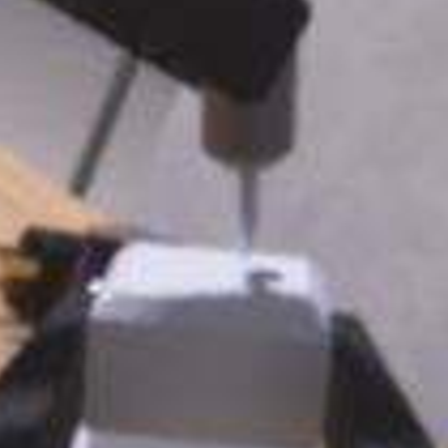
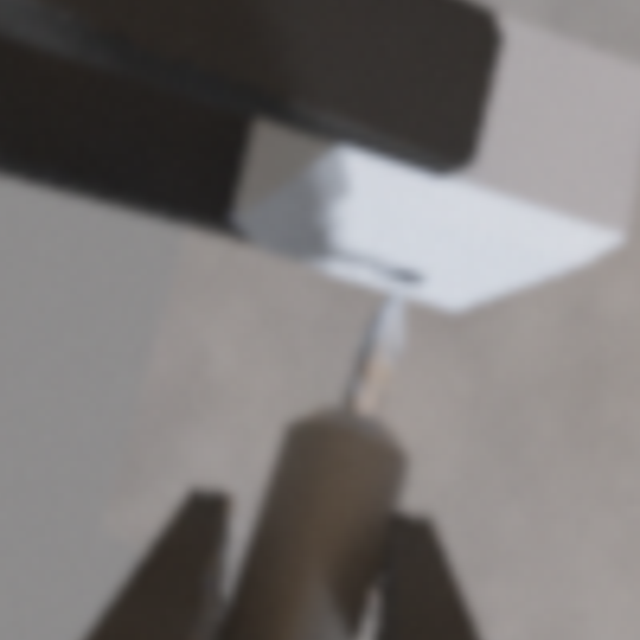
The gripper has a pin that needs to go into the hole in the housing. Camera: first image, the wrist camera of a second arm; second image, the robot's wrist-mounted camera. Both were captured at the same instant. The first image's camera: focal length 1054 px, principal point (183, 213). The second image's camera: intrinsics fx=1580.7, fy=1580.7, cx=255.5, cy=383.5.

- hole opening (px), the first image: (264, 275)
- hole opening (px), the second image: (398, 274)
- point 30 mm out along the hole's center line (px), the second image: (326, 624)
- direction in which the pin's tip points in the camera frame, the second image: [0.31, -0.91, 0.28]
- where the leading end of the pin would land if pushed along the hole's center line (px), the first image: (243, 274)
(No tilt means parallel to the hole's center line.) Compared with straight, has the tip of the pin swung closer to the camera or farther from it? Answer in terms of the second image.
farther
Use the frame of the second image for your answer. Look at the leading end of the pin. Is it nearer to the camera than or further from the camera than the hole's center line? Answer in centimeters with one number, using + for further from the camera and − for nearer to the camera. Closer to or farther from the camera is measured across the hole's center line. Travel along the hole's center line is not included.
-0.26
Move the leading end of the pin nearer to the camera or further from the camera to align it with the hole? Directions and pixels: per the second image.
further
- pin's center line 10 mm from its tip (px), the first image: (246, 183)
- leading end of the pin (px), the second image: (399, 285)
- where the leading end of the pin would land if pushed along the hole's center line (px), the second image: (403, 267)
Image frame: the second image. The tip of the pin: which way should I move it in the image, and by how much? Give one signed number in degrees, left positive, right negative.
5°
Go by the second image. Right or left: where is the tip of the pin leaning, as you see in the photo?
right
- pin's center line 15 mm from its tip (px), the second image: (346, 452)
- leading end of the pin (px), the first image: (244, 261)
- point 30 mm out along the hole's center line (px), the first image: (290, 21)
